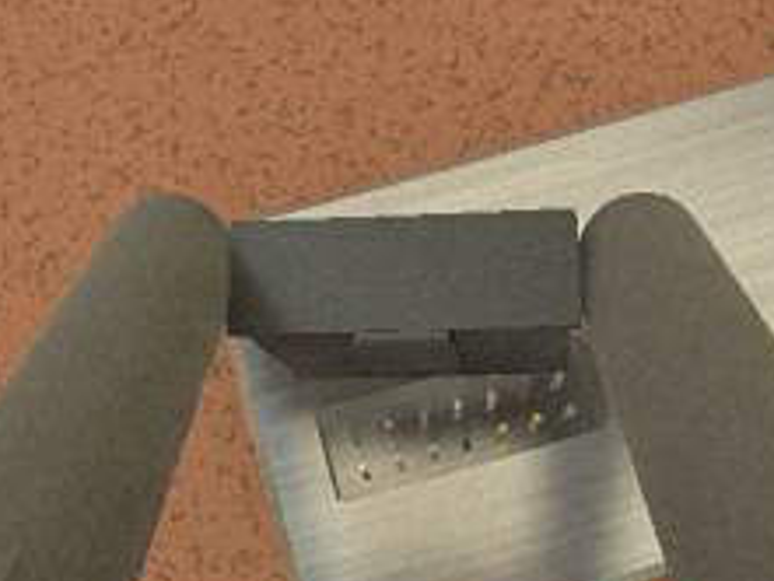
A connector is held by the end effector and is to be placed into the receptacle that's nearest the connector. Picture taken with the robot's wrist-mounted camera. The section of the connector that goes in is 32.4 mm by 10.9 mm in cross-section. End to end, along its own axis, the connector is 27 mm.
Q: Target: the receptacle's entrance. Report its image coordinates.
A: x=463, y=419
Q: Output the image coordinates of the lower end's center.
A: x=431, y=331
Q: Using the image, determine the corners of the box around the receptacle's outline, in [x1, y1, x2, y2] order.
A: [312, 332, 613, 505]
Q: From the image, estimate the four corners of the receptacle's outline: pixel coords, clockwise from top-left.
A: x=312, y=410, x=583, y=332, x=613, y=424, x=338, y=505
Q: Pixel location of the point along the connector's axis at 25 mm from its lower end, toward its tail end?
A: x=403, y=278
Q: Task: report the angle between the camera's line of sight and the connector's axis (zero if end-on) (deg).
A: 13.4 deg
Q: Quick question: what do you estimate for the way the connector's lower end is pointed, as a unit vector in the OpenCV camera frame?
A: [0.16, 0.37, 0.92]
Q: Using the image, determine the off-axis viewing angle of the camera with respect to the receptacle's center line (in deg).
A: 9.2 deg
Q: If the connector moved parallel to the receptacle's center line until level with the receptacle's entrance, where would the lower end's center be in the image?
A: x=432, y=334
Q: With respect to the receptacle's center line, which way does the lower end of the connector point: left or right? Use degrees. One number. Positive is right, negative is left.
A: 5.9
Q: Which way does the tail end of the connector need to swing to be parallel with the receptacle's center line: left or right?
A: Right
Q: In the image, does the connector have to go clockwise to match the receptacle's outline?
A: No.
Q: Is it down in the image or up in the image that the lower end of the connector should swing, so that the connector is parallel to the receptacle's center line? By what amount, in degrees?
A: Down, 1.2 deg
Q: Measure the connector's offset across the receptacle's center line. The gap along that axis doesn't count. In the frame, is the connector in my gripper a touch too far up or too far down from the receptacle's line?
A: up
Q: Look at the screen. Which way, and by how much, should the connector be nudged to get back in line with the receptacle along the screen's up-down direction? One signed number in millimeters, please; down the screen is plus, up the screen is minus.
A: +10.1 mm
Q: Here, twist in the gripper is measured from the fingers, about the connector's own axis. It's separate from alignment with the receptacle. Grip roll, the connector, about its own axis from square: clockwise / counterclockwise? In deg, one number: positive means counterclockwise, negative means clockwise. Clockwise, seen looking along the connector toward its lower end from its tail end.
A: 0.0
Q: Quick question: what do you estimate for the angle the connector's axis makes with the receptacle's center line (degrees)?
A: 6.0 deg
